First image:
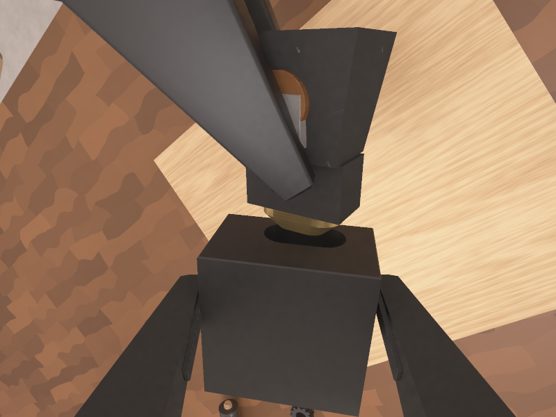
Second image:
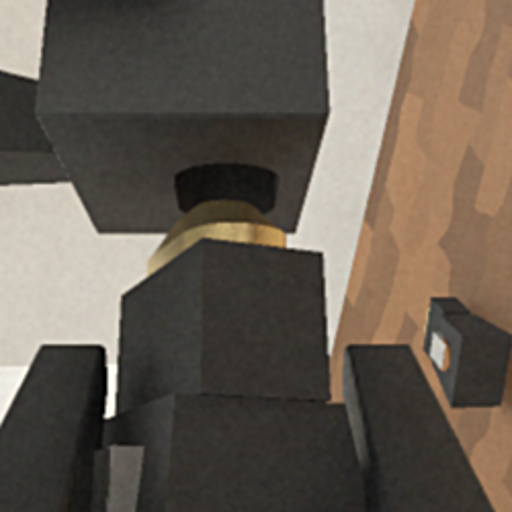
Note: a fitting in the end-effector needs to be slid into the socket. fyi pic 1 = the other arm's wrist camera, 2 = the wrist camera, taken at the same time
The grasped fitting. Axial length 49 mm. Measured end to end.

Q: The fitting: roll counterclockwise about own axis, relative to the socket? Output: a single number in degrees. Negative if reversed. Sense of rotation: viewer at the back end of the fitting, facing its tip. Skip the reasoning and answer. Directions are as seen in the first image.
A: -23
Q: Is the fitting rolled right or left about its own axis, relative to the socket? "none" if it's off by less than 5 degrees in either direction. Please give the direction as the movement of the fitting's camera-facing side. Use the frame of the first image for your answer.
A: Left
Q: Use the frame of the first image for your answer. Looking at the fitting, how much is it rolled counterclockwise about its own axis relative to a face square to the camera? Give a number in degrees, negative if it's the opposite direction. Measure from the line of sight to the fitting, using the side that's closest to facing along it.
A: -28
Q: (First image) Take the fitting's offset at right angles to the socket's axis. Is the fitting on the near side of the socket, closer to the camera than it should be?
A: Yes
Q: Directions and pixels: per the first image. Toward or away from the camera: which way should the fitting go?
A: Away from the camera
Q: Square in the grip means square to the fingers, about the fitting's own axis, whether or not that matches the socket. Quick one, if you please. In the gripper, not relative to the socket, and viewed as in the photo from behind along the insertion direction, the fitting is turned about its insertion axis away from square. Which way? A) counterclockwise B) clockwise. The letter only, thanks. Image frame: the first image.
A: B
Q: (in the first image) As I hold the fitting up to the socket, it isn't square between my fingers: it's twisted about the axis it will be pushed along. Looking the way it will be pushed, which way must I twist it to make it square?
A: Counterclockwise
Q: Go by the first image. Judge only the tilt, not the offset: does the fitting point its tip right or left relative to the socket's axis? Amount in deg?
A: 2 degrees right
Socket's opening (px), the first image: [304, 235]
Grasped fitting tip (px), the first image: [302, 227]
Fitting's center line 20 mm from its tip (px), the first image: [303, 157]
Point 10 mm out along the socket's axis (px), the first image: [306, 202]
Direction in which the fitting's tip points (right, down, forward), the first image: [0.01, 0.92, 0.38]
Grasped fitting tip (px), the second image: [213, 218]
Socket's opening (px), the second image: [226, 194]
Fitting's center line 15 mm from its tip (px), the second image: [212, 350]
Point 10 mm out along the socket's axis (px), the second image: [226, 278]
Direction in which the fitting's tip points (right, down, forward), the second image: [0.00, -0.88, 0.48]
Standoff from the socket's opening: 3.1 mm
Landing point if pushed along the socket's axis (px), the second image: [214, 192]
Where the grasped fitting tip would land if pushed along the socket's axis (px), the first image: [301, 237]
